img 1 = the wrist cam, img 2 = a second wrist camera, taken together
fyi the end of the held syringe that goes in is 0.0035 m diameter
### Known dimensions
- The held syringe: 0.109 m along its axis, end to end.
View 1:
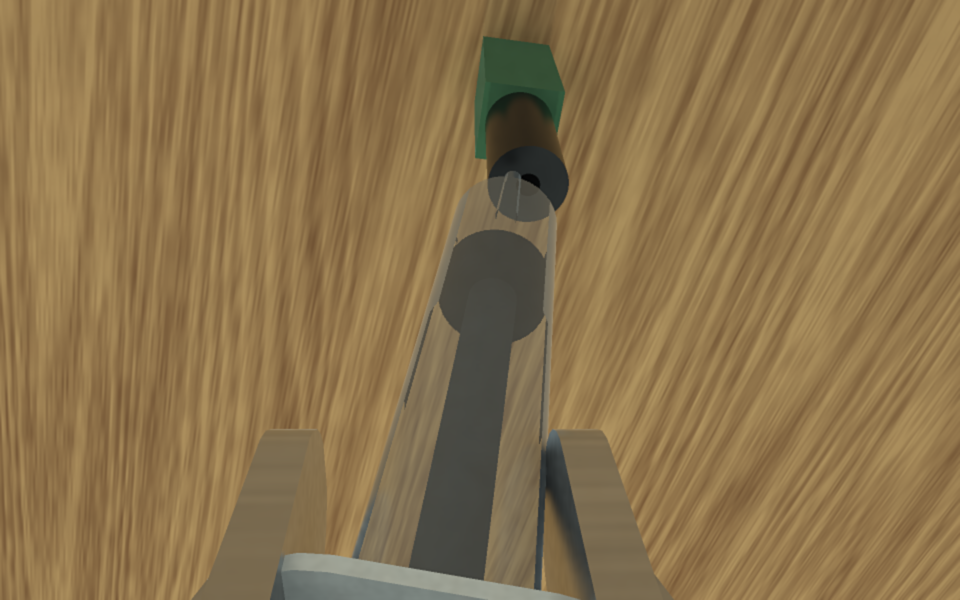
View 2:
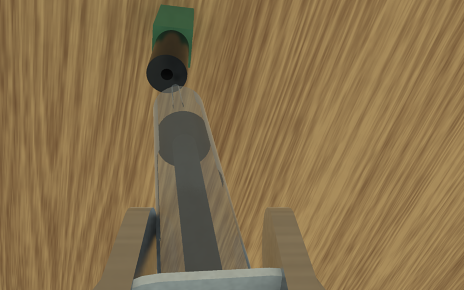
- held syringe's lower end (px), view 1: [512, 178]
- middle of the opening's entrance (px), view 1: [528, 184]
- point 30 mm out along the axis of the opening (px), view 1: [540, 262]
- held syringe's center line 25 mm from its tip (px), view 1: [501, 244]
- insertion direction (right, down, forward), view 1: [-0.01, -0.51, 0.86]
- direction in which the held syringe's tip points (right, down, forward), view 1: [0.10, -0.52, 0.85]
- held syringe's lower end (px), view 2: [175, 87]
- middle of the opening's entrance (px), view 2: [166, 74]
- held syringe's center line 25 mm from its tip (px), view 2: [180, 119]
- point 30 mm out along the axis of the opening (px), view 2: [159, 111]
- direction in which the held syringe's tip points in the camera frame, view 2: [-0.18, -0.50, 0.85]
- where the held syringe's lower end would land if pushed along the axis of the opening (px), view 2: [176, 82]
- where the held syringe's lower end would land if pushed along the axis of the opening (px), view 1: [511, 167]
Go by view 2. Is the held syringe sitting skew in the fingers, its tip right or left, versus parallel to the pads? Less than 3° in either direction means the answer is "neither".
left
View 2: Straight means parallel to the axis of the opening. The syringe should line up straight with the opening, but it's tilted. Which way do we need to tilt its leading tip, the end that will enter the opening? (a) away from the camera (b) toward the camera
b
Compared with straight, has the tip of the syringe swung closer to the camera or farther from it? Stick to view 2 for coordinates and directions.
farther
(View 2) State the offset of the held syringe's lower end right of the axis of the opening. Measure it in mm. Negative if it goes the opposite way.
3.7
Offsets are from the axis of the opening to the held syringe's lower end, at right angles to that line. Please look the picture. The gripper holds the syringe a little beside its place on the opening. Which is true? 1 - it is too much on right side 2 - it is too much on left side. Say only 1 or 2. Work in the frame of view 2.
1
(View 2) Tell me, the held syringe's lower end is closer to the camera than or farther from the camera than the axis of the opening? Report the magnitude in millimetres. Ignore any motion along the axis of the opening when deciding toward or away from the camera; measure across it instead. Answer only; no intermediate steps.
2.5 mm farther
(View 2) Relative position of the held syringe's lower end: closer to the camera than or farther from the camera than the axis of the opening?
farther
